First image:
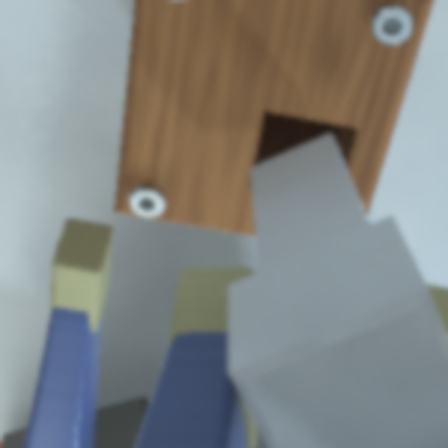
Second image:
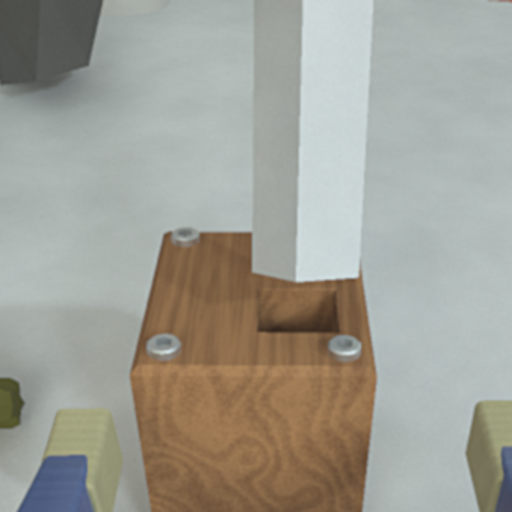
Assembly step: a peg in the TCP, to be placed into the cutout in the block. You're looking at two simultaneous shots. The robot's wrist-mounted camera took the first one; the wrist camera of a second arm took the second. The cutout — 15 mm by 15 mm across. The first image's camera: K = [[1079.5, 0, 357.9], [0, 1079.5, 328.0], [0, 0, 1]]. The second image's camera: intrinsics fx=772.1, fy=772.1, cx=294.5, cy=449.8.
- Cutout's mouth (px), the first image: [302, 158]
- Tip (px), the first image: [308, 190]
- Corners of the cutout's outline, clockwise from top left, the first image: [264, 111], [357, 128], [337, 201], [249, 186]
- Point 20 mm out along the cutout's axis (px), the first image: [299, 238]
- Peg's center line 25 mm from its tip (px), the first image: [321, 240]
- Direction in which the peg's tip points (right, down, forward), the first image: [-0.12, -0.39, 0.91]
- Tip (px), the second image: [304, 274]
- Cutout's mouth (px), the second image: [297, 309]
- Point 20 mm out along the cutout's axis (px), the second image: [299, 209]
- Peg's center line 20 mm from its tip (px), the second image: [308, 157]
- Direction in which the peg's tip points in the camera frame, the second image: [-0.03, 0.94, 0.34]
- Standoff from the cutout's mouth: 7.6 mm
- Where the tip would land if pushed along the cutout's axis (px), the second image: [303, 310]
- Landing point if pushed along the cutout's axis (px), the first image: [309, 161]

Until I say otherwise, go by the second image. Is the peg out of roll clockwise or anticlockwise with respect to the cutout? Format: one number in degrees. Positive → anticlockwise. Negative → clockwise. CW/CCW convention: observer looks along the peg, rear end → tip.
34

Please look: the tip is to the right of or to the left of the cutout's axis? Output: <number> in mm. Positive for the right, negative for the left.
1.2

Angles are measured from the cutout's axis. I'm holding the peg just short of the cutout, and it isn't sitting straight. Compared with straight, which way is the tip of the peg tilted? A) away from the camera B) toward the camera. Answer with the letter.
B

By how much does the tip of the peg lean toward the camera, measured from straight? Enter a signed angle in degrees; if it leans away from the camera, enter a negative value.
22°

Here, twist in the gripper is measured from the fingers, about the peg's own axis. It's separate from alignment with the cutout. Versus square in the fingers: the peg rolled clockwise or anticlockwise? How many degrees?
21° anticlockwise

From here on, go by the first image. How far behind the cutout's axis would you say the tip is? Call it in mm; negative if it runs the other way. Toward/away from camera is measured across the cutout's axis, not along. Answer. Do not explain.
0.5
